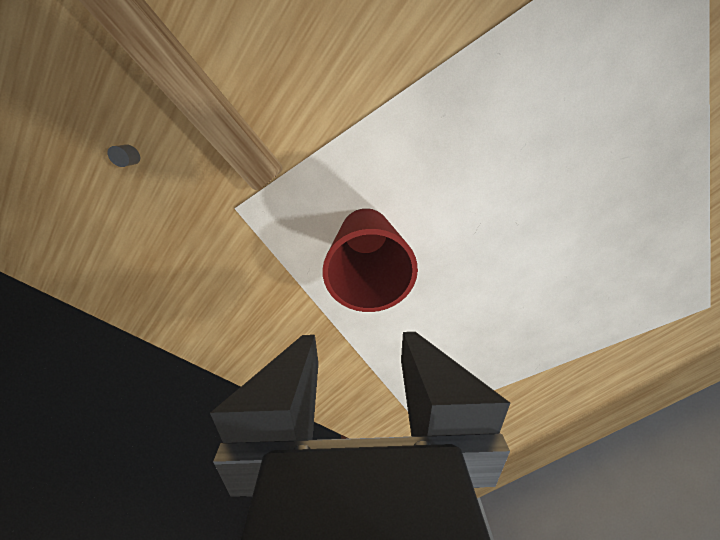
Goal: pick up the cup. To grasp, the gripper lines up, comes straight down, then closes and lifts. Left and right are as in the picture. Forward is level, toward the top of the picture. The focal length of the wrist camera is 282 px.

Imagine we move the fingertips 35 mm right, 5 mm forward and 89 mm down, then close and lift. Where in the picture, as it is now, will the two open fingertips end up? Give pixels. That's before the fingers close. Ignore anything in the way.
(377, 256) and (431, 254)

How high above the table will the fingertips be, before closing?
44 mm

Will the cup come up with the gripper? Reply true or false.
true
